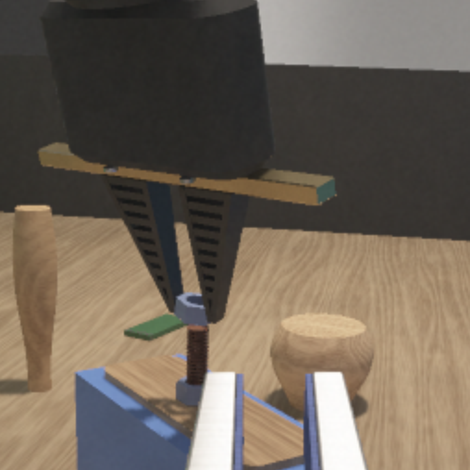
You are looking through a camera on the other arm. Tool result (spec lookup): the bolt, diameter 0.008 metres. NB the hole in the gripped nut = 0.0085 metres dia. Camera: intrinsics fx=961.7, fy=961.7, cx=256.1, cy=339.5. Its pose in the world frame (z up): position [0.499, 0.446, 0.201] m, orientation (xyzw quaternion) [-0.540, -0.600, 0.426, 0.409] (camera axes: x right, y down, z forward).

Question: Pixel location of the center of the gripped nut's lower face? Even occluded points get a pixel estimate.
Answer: (195, 318)

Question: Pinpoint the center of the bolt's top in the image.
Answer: (197, 326)

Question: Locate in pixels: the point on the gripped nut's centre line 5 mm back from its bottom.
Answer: (197, 305)

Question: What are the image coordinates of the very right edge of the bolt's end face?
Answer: (208, 326)

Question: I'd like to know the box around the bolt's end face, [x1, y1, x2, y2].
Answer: [186, 323, 208, 329]

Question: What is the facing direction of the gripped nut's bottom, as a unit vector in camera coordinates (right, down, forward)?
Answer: [-0.16, 0.90, 0.40]

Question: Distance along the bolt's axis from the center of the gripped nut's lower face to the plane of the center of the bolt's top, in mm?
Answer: 3 mm

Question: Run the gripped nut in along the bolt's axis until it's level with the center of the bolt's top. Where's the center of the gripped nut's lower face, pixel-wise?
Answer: (195, 326)

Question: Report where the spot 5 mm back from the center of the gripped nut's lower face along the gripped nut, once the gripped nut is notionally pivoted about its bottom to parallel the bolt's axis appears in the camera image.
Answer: (195, 304)

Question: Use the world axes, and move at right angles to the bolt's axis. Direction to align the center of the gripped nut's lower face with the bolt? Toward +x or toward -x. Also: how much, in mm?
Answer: 0 mm

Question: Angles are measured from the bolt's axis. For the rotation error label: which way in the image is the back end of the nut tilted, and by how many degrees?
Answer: Right, 7°

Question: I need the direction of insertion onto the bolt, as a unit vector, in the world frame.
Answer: [0.00, 0.00, -1.00]

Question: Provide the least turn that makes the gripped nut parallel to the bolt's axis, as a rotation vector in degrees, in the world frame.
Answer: [8, -5, 0]

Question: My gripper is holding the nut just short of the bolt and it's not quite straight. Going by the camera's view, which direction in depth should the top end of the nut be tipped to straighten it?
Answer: Away from the camera

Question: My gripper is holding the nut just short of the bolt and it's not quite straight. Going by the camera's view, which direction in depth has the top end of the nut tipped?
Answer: Toward the camera

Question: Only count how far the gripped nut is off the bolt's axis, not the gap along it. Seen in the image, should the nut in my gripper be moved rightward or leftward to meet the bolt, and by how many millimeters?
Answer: Rightward, 1 mm

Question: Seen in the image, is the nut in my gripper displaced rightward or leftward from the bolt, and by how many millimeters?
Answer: Leftward, 1 mm
